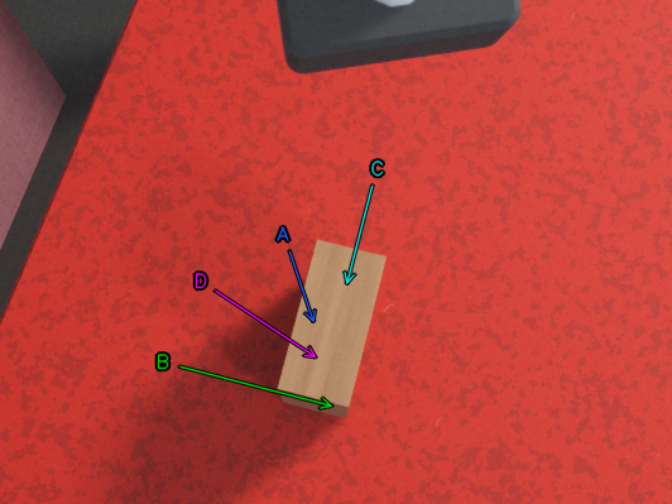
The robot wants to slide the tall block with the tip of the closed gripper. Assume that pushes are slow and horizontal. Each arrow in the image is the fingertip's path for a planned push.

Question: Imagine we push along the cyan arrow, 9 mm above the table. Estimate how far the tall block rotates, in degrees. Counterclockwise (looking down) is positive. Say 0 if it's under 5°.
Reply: 0
